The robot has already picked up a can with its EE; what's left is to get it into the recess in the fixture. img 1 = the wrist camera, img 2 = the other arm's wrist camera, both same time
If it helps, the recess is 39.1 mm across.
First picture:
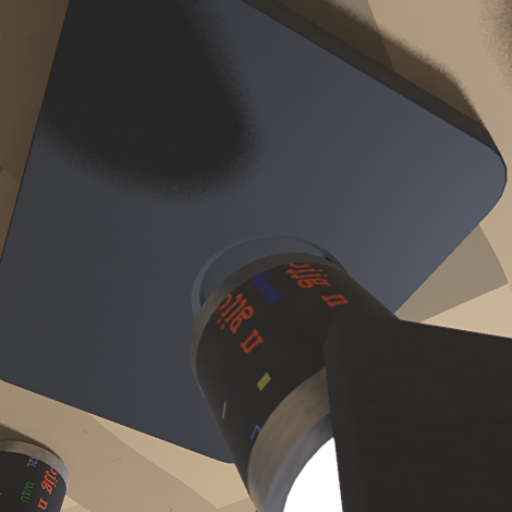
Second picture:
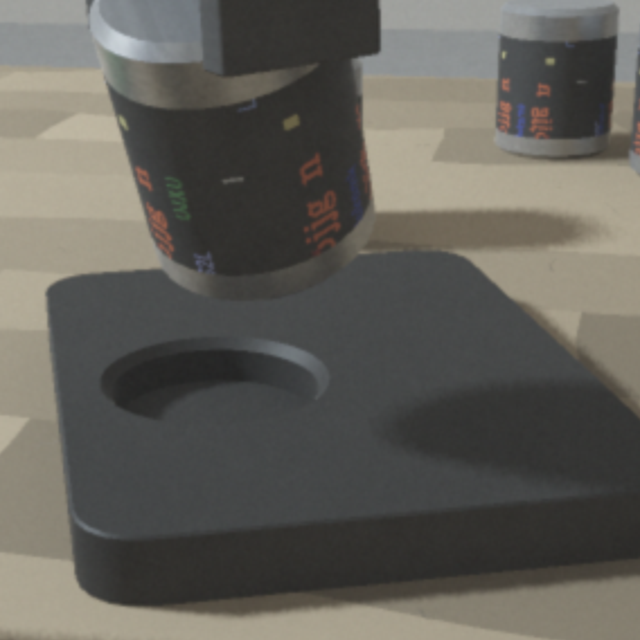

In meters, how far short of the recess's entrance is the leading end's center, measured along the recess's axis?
0.032 m
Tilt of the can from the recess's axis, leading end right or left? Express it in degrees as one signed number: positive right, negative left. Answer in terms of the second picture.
10
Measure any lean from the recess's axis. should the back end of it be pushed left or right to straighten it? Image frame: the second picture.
right
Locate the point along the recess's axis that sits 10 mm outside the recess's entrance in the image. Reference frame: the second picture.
[213, 327]
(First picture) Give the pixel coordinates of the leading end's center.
[274, 335]
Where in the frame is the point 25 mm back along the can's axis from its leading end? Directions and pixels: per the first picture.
[324, 401]
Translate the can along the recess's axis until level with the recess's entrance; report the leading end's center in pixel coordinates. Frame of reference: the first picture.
[276, 250]
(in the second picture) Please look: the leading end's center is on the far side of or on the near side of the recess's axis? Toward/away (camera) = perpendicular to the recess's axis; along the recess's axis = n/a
Near side
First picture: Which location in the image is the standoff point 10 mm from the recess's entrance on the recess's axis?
[270, 330]
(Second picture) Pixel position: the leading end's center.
[266, 235]
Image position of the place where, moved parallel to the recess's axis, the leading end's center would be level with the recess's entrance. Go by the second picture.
[268, 406]
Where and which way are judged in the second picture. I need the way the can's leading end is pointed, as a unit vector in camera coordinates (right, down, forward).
[0.21, 0.73, 0.65]
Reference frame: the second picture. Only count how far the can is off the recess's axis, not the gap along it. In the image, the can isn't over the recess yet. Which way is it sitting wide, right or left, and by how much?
Right, 10 mm
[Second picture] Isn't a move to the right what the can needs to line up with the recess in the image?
No
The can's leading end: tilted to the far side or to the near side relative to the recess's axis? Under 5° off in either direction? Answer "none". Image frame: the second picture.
Far side
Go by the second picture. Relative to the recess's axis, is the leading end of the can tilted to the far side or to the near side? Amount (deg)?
Far side, 22°
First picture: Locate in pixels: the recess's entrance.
[271, 305]
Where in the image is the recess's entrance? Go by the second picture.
[214, 377]
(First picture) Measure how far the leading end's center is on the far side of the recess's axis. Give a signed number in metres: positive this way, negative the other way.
-0.017
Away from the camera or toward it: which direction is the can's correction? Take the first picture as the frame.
Away from the camera.
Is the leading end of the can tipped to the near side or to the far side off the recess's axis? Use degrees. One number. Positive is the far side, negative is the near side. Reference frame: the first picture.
11
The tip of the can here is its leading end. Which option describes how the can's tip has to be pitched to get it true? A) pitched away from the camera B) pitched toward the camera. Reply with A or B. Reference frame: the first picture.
B
